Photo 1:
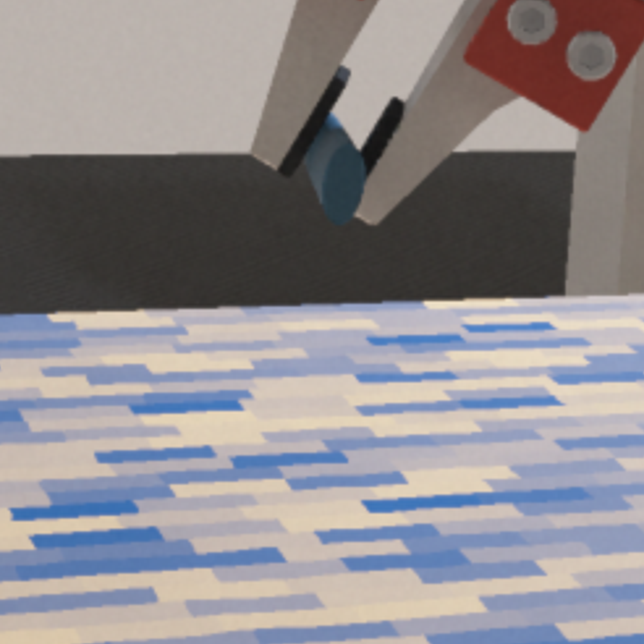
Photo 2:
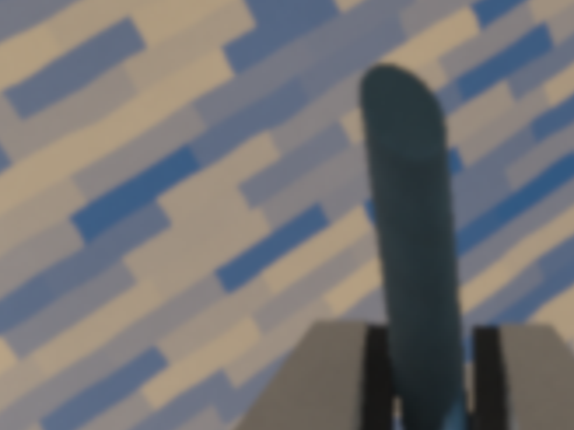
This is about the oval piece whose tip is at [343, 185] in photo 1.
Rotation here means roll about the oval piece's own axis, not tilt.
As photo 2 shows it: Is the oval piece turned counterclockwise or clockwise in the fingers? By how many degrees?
22° counterclockwise

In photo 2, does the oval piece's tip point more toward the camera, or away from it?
Toward

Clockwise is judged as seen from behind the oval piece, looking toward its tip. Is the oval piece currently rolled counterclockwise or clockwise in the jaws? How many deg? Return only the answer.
22° clockwise

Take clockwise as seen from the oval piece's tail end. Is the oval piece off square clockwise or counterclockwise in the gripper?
Clockwise

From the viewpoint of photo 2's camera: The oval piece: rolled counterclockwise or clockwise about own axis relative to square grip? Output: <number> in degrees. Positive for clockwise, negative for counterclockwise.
-22
